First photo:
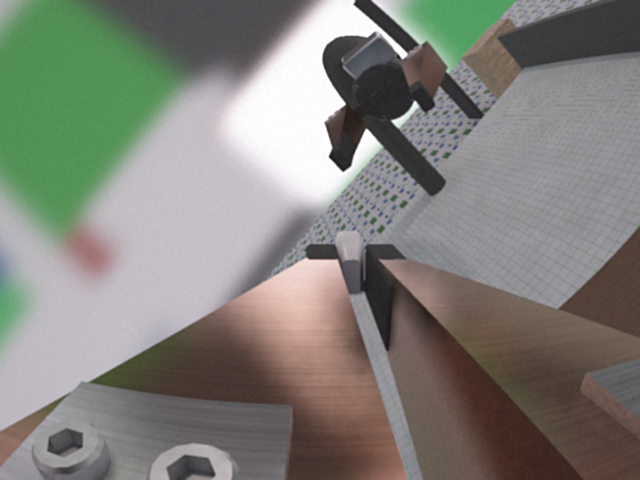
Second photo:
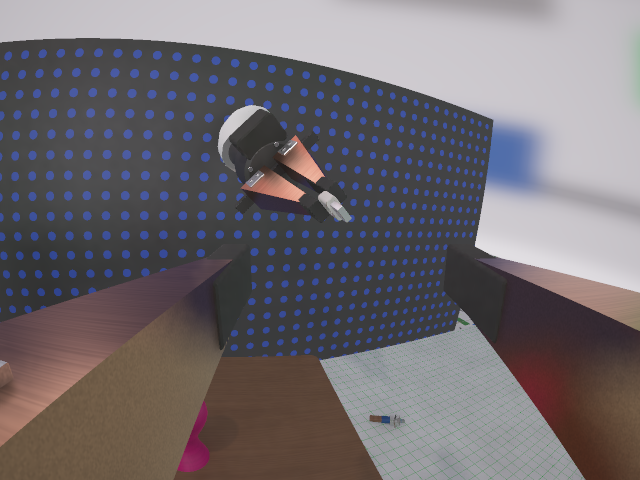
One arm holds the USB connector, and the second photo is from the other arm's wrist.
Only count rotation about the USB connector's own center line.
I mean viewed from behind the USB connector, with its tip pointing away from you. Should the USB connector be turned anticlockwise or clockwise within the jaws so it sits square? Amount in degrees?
Clockwise, 2.3 degrees
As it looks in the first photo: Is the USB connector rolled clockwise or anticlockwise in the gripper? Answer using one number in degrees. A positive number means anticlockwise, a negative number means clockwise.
2.3
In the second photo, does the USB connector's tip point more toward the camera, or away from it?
Toward
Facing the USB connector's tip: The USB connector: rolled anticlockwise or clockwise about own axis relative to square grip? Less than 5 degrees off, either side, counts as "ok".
ok
